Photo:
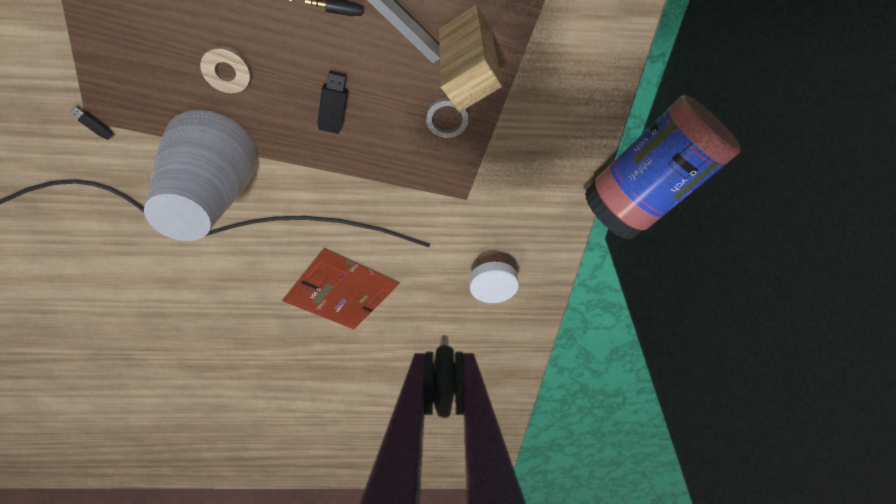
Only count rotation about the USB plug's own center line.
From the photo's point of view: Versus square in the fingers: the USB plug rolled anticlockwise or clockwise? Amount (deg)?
clockwise, 9 degrees
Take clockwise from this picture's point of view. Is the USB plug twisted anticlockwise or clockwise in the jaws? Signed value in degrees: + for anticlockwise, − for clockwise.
-9
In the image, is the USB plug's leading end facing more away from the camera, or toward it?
away
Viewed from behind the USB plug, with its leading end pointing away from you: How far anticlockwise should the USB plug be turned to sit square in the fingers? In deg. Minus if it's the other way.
9
